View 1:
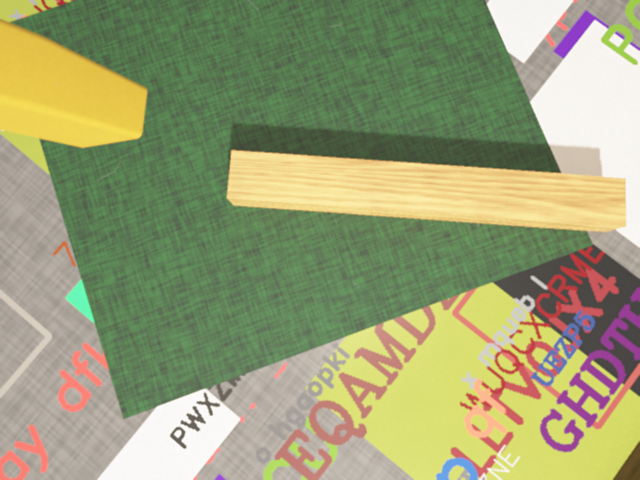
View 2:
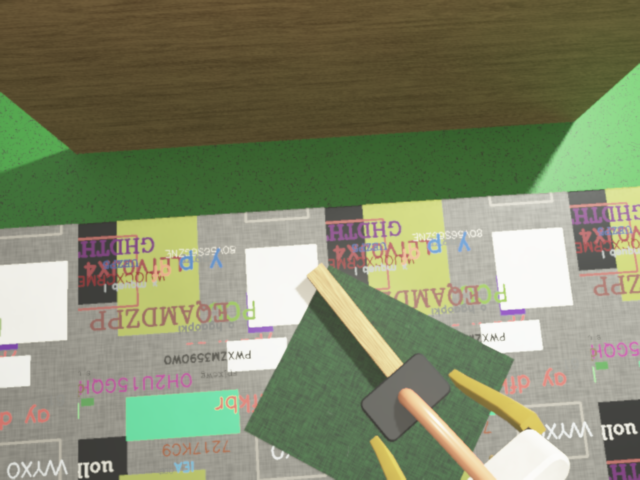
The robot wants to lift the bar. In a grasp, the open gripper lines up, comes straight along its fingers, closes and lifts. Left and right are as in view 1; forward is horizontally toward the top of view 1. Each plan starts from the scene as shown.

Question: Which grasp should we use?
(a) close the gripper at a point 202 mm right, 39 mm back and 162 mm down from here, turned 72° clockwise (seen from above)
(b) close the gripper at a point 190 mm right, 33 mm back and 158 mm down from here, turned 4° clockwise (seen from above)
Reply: (b)
